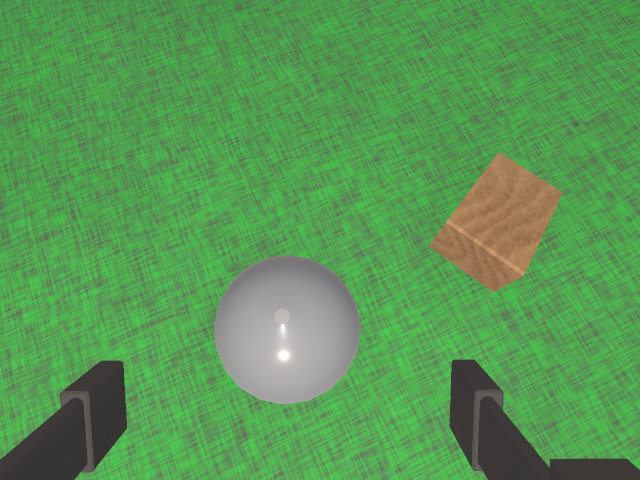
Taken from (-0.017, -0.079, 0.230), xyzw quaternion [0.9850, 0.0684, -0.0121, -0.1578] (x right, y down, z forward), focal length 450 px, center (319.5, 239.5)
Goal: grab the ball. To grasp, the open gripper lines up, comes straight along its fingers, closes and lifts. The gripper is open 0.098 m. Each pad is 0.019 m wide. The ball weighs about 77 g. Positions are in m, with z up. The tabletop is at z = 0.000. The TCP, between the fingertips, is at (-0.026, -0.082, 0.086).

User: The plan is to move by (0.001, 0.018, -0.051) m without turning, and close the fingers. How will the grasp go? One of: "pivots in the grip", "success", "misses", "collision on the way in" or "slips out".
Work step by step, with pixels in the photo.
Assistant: Open fingertips: (190, 349) and (421, 348)
Their height above the table: 0.034 m
Way in: clear.
The fingers overlap it by 0.024 m from their tips.
Width at the pads: 0.060 m
Once gripped, the pads press on it about 15° from head-on.
Weight: about 77 g
Center of mass: (287, 327)
The pads can hold that.
Answer: success
